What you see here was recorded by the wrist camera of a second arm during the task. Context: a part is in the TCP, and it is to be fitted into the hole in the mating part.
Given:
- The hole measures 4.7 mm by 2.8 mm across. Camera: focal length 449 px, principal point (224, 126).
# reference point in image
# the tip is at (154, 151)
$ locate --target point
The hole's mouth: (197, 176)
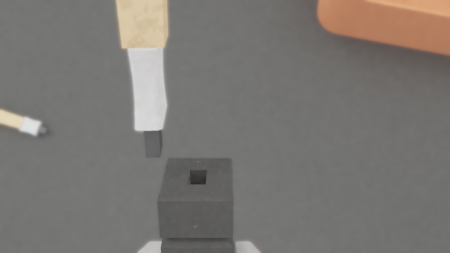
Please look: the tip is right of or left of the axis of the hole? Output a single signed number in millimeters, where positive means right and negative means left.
-7
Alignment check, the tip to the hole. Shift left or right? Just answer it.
Right
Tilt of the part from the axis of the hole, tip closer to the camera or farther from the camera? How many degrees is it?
0 degrees
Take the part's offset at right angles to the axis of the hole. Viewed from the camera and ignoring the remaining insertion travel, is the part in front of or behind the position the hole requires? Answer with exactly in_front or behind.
behind
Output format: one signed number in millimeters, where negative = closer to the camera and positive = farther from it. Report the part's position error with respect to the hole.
1
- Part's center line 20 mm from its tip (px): (145, 26)
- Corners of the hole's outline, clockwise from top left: (190, 169), (206, 169), (205, 183), (188, 183)
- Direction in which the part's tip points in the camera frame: [0.00, 0.91, 0.41]
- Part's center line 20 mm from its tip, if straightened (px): (145, 26)
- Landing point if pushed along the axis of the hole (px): (156, 175)
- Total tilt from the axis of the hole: 0 degrees
